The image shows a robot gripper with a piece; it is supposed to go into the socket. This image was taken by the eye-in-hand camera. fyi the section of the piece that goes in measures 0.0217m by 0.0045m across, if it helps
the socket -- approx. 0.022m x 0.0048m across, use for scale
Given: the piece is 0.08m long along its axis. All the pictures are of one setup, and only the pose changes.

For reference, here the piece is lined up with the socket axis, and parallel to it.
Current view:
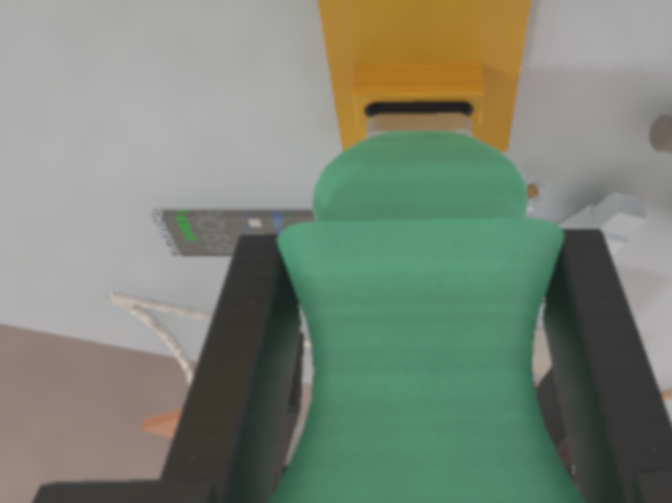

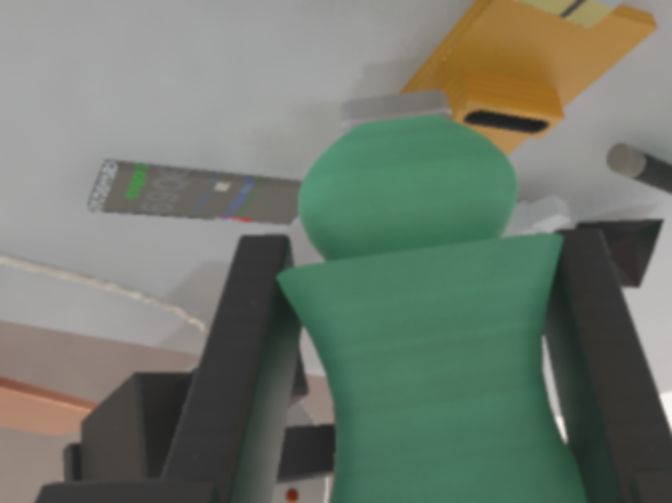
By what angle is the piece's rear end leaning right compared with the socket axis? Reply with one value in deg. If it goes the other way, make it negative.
-2
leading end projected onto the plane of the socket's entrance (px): [392, 90]

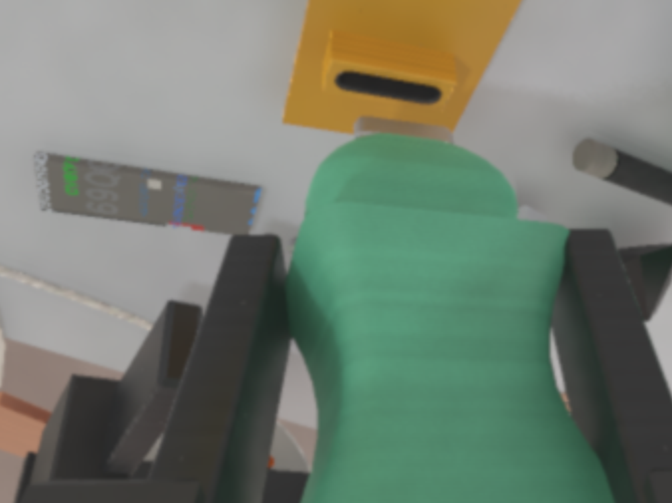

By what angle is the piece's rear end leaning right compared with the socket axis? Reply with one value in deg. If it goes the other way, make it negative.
2
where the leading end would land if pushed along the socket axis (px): [402, 105]
